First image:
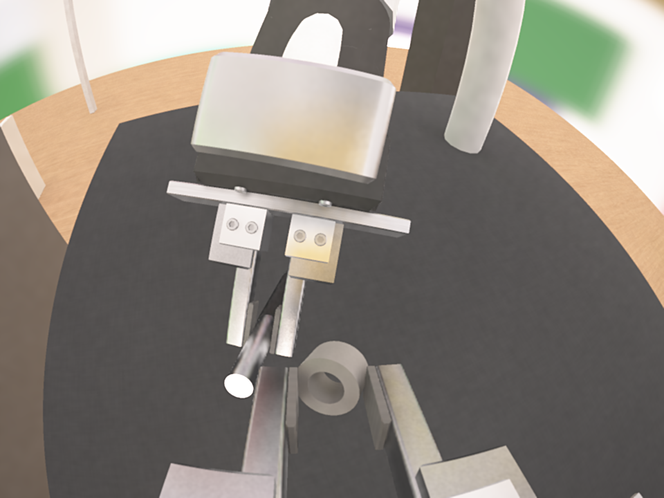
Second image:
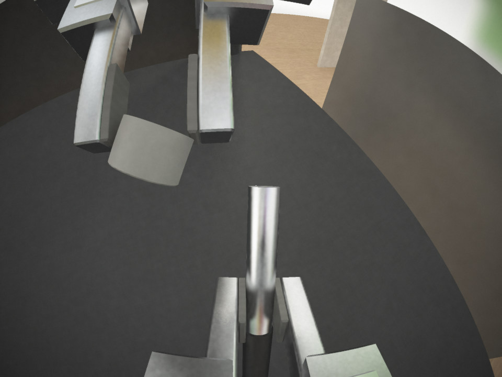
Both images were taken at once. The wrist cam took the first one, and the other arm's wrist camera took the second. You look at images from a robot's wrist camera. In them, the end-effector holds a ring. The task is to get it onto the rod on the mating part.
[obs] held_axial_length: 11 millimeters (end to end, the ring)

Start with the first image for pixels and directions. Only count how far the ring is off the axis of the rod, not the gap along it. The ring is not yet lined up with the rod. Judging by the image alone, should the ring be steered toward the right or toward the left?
Toward the left
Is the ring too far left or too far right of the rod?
right
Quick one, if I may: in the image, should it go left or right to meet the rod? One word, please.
left
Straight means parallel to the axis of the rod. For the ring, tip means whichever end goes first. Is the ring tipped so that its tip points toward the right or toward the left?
Its tip points toward the right.
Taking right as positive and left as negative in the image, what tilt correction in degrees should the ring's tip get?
-19°
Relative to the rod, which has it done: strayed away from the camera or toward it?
toward
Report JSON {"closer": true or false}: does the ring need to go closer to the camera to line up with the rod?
{"closer": false}
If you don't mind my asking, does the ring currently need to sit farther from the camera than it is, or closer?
farther
